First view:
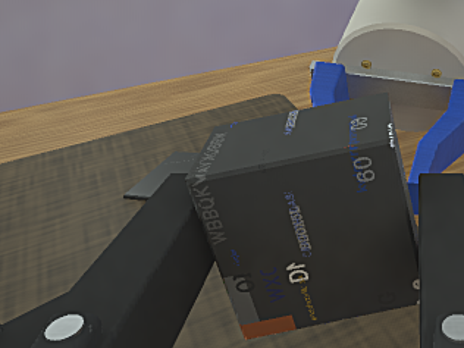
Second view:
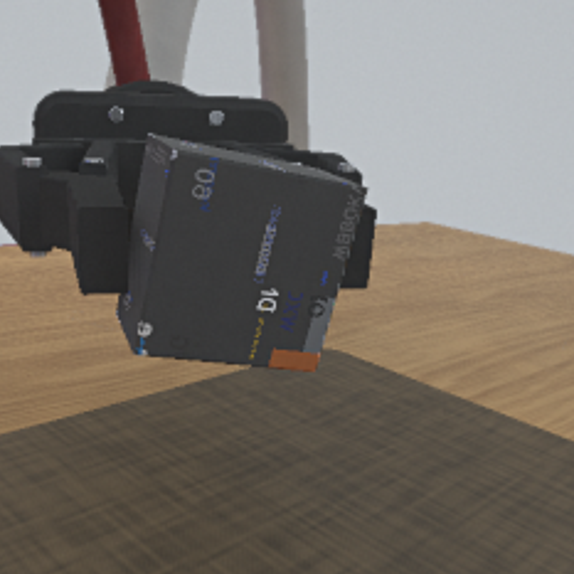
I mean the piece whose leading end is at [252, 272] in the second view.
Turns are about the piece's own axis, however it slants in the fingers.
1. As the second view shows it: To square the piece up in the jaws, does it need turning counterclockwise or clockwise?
Counterclockwise
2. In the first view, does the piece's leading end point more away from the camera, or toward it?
Away
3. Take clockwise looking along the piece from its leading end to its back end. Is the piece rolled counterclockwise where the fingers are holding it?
No
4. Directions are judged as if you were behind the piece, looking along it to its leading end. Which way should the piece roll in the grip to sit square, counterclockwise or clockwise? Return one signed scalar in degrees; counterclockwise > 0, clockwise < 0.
-10
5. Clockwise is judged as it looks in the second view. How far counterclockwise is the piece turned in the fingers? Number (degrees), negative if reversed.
-10
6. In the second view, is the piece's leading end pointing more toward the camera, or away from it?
Toward
